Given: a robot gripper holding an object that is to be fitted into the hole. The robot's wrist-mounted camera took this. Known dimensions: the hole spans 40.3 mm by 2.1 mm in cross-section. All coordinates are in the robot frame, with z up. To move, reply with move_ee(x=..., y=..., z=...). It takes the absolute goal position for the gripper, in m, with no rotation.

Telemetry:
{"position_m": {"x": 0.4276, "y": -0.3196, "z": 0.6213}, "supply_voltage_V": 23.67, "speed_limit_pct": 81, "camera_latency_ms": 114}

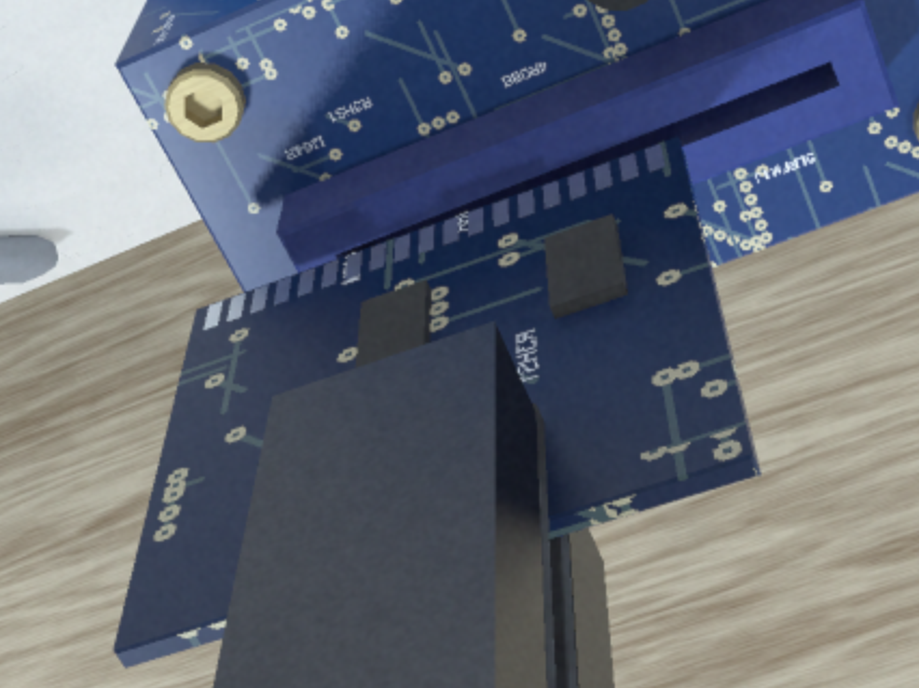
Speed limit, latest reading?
81%
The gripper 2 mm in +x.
move_ee(x=0.4296, y=-0.3196, z=0.6213)
